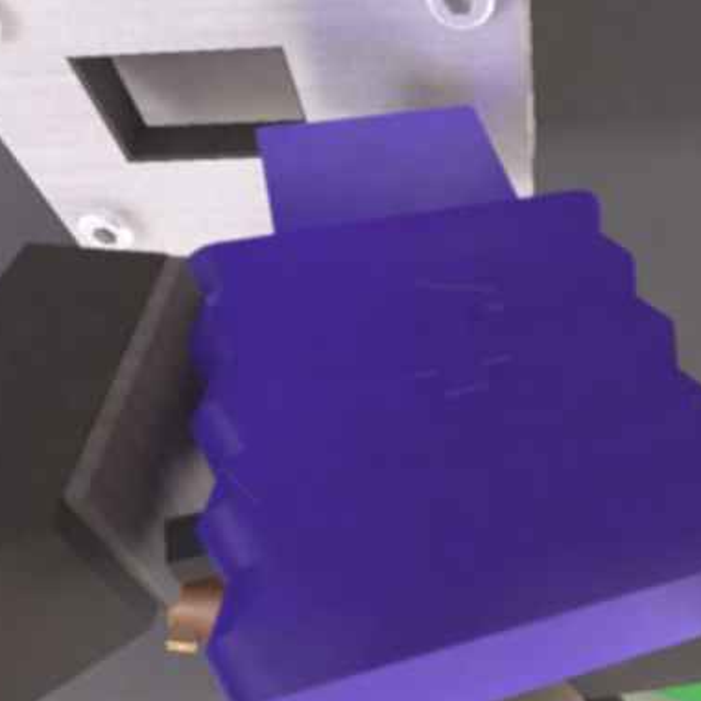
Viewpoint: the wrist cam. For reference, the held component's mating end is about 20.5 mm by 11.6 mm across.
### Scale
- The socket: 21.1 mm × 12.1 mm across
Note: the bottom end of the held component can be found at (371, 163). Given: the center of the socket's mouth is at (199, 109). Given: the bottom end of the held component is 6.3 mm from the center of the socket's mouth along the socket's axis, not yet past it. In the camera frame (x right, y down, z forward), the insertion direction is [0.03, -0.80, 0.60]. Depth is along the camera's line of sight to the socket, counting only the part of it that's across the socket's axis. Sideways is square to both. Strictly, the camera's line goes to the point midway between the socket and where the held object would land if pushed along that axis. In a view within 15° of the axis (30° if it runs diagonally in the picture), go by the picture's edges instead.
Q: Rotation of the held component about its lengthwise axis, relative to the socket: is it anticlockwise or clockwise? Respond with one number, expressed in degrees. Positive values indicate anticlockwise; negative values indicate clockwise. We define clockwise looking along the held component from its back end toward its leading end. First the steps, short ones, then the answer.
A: Across its leading end, its midline runs from (272, 176) to (464, 152)
Matched to the socket, that would run from (275, 187) to (463, 140)
So it's rolled about 8° clockwise
=> -8
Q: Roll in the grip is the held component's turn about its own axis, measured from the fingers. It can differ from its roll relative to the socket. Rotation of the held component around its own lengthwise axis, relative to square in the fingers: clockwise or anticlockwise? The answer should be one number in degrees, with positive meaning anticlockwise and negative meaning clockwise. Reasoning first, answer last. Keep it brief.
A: Across its leading end, its midline runs from (272, 176) to (464, 152)
Square in the fingers, that would run from (271, 175) to (464, 152)
So it's rolled about 1° anticlockwise
=> 1
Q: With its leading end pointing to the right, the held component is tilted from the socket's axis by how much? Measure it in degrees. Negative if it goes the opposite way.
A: -16
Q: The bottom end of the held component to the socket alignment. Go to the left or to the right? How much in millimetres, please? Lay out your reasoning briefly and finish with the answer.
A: Leading end at (371, 163), socket at (199, 109)
Gap along the axis ≈ 6.3 mm
Pushed straight in, it lands at (379, 125)
Its miss has a component of 176.4 px to the right
Scale that way ≈ 10.14 px/mm
Offset = 176.4 / 10.14 = 17.4 mm
=> Left, 17.4 mm
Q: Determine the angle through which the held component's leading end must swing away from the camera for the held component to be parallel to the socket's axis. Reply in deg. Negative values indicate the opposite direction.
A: -11
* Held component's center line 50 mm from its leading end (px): (528, 654)
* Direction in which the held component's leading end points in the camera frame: [-0.30, -0.74, 0.60]
